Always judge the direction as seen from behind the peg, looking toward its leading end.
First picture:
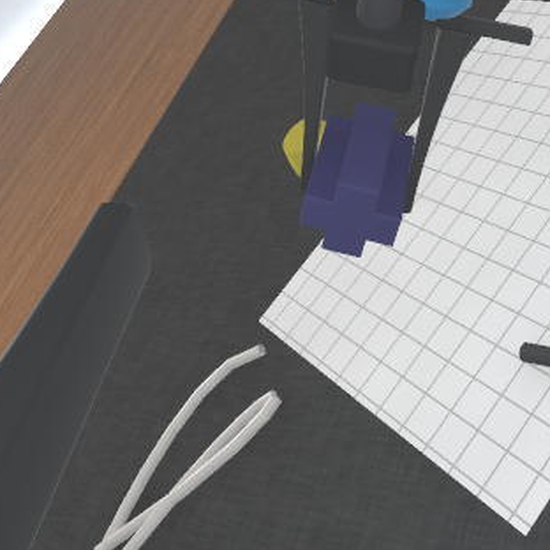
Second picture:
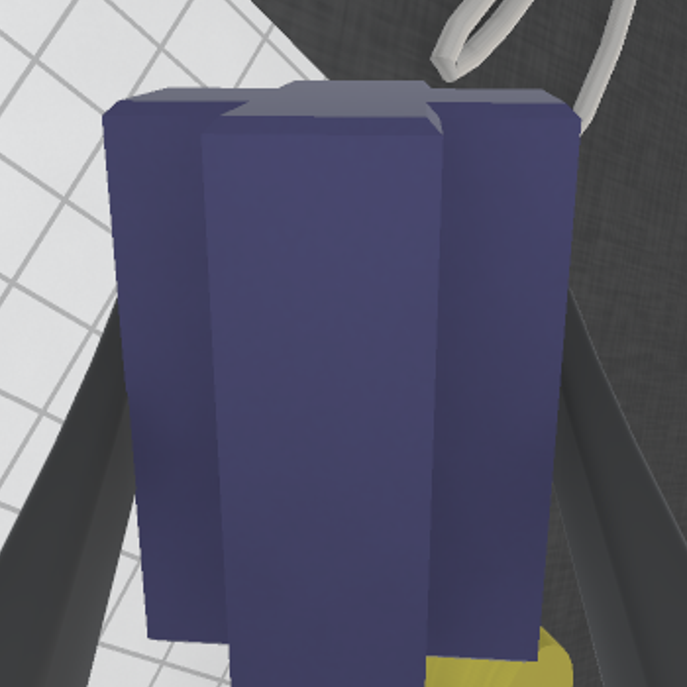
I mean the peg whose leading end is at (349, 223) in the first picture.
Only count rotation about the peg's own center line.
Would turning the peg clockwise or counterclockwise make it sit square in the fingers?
Clockwise

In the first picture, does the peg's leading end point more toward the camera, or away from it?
Toward
